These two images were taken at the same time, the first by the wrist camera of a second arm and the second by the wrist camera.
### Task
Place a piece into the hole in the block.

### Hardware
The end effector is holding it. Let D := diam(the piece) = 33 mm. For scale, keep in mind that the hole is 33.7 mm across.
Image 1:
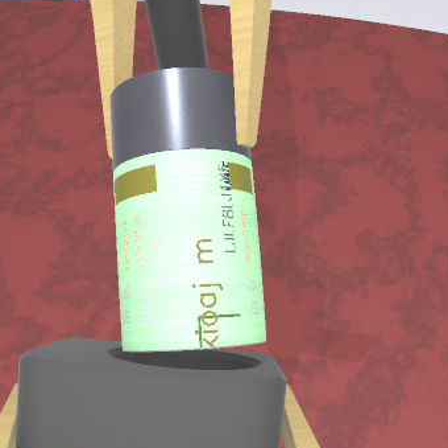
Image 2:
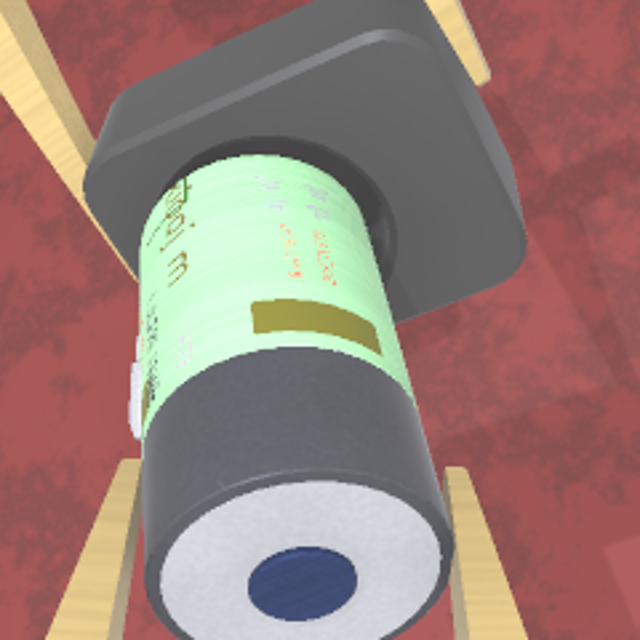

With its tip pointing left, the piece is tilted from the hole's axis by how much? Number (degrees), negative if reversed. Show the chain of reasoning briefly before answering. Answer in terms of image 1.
Tip at [194, 347]
50 mm back along its center line: [180, 136]
If it were straight, that would be at [209, 131]
The difference has a component of 28.8 px left
At about 4.21 px/mm, that's 28.8 / 4.21 = 6.8 mm
Its tail end leans asin(6.8 / 50) = 8° that way, so its tip points right
Final answer: -8
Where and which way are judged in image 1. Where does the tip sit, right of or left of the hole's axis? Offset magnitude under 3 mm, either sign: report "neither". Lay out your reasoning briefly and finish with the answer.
Tip at [194, 347], hole at [184, 357]
Gap along the axis ≈ 2.6 mm
Pushed straight in, it lands at [193, 358]
Its miss has a component of 9.8 px right
Scale that way ≈ 4.34 px/mm
Offset = 9.8 / 4.34 = 2.3 mm
Final answer: neither
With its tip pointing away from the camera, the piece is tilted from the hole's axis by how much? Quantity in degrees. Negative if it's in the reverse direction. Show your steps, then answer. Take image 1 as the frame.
If it were straight, the piece would be seen about 83° from end-on
It's seen about 88° from end-on
Its tail end leans 88 - 83 = 5° away from the camera, so its tip points toward the camera
Final answer: -5
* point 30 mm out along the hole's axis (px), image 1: [193, 227]
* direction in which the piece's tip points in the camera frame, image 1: [0.06, 0.99, -0.15]
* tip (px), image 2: [254, 252]
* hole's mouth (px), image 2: [273, 243]
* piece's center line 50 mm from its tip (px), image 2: [290, 505]
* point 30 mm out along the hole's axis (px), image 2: [257, 377]
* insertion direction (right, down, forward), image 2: [0.06, -0.51, 0.86]
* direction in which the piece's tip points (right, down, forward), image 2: [-0.10, -0.51, 0.85]
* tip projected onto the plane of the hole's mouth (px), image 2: [255, 242]
